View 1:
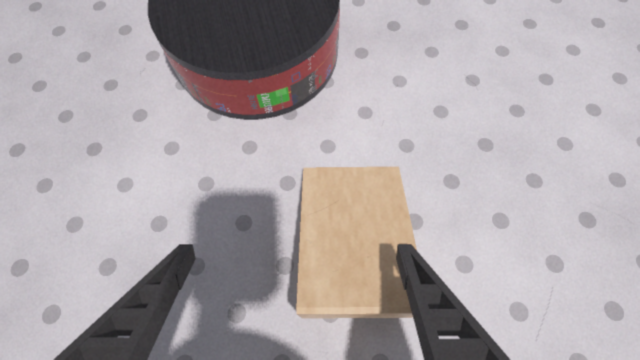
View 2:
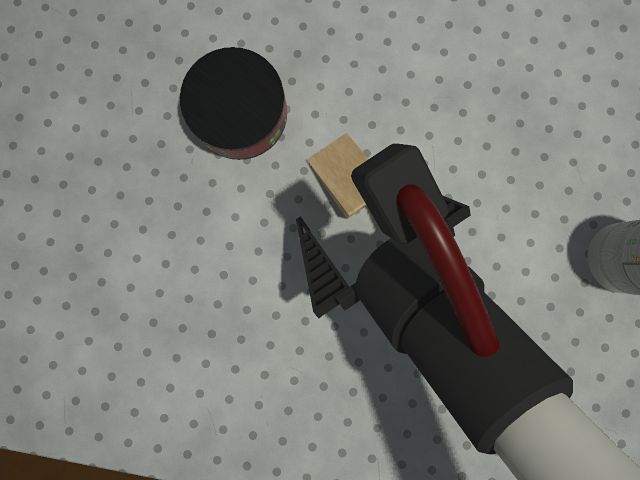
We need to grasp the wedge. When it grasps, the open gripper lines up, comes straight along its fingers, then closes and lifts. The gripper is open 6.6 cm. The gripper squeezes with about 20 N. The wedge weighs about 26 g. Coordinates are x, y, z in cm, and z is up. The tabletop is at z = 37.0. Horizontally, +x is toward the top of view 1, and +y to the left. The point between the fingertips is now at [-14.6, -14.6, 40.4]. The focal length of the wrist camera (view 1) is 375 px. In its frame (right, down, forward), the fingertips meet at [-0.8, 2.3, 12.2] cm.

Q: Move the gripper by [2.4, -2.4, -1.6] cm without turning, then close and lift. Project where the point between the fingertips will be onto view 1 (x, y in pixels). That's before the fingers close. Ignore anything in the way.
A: [360, 197]

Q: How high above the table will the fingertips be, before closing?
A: 1.8 cm

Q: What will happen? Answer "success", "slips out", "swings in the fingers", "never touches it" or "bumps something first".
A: never touches it
